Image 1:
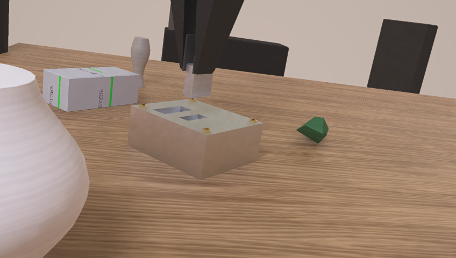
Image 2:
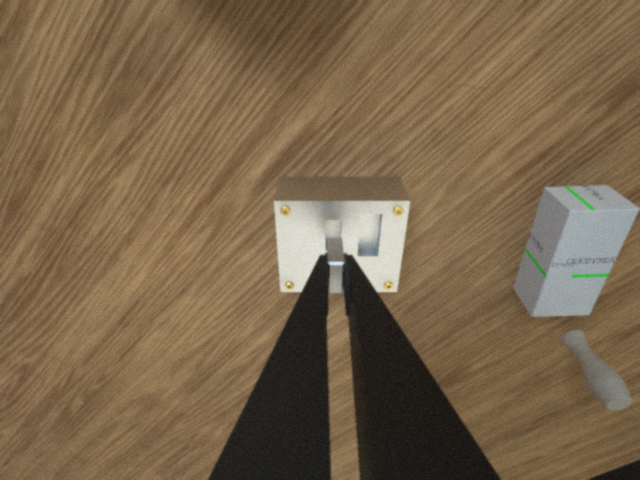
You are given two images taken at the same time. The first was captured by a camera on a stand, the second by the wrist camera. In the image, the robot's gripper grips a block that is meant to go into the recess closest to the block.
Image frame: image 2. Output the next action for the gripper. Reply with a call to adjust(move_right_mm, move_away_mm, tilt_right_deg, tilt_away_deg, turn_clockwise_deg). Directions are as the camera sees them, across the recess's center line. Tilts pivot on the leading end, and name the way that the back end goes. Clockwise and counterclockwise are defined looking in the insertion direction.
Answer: adjust(0.0, -0.2, 0, 0, 0)
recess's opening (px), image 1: (193, 117)
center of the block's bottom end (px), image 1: (196, 96)
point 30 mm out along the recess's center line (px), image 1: (199, 72)
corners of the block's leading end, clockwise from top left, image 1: (184, 96), (201, 94), (208, 96), (191, 98)
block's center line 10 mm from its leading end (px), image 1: (198, 81)
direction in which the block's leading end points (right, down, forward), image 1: [-0.15, 0.95, 0.27]
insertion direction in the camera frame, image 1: [-0.15, 0.95, 0.27]
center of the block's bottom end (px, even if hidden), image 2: (334, 252)
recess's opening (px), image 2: (333, 235)
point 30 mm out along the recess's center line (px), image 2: (335, 271)
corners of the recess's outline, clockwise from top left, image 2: (325, 220), (341, 220), (340, 250), (325, 250)
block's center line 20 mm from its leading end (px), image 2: (335, 277)
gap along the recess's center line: 14.5 mm
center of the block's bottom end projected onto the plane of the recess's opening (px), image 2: (333, 236)
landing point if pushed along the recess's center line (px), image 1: (193, 117)
